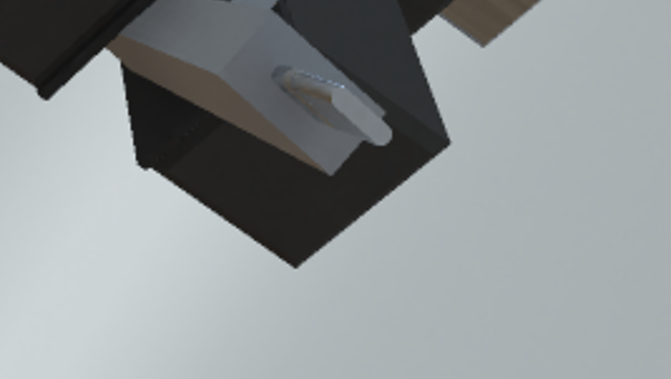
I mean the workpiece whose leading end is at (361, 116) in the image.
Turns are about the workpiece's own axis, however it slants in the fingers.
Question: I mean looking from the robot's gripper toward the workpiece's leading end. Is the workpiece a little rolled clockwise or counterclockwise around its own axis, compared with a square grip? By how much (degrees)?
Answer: counterclockwise, 6 deg

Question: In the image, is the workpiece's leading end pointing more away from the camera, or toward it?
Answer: toward

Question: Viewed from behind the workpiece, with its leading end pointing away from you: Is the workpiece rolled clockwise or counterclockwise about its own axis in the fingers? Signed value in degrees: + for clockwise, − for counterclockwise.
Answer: -6

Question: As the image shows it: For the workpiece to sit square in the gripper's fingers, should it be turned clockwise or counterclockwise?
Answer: counterclockwise
